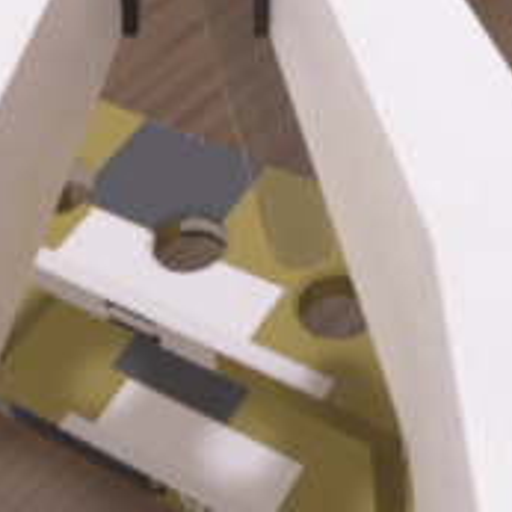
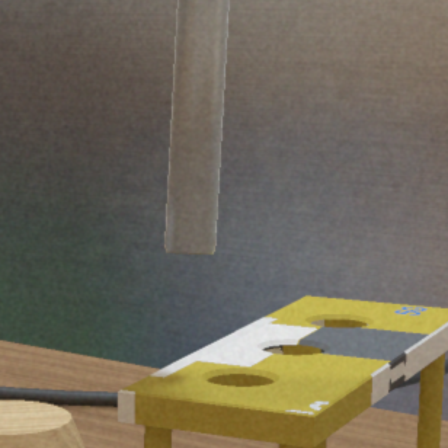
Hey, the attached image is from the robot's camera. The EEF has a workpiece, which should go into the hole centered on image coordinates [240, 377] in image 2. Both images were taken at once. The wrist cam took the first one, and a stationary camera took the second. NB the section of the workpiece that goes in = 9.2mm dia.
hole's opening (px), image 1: [336, 302]
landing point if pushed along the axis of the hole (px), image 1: [314, 354]
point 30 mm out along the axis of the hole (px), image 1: [324, 159]
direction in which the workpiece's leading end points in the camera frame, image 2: [-0.04, 0.99, 0.12]
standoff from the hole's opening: 22.5 mm
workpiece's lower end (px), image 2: [189, 253]
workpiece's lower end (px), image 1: [303, 247]
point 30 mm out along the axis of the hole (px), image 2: [244, 214]
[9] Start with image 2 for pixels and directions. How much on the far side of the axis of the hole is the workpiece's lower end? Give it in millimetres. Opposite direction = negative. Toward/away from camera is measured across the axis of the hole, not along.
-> 2.3
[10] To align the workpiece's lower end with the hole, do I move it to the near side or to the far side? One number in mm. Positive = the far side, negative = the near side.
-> -2.3
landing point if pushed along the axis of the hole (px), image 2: [187, 373]
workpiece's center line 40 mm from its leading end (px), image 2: [201, 29]
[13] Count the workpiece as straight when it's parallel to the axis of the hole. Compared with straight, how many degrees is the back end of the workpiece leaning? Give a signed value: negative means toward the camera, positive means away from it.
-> +8°
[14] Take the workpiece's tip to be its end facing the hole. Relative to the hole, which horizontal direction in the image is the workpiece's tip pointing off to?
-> Left
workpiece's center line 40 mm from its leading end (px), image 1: [239, 17]
